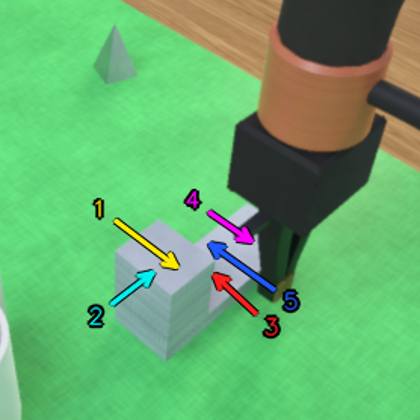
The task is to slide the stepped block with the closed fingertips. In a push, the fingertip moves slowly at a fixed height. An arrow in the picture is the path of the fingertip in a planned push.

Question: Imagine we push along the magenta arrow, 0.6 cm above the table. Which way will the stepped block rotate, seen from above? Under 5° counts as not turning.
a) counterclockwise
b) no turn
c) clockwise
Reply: c
